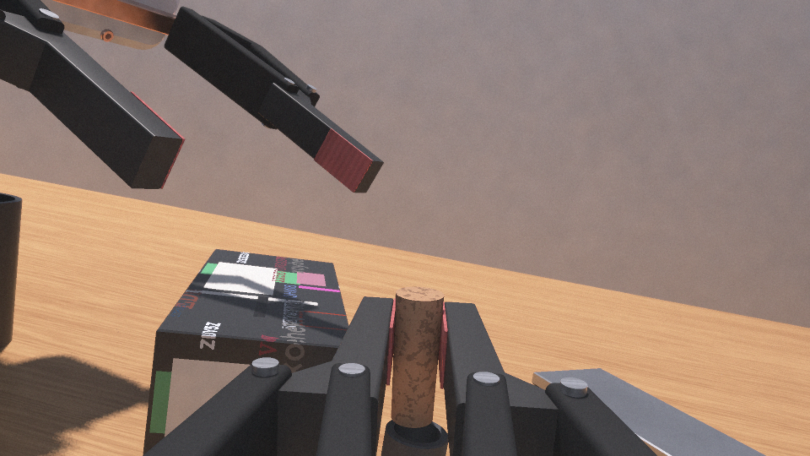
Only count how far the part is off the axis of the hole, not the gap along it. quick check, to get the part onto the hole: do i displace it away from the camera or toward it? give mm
toward the camera, 5.2 mm
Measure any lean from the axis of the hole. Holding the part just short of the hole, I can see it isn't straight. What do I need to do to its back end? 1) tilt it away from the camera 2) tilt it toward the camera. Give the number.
1
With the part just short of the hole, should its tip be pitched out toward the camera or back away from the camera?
Out toward the camera
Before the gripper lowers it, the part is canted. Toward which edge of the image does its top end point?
Left
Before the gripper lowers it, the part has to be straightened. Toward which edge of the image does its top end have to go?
Right
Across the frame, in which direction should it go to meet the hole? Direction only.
right
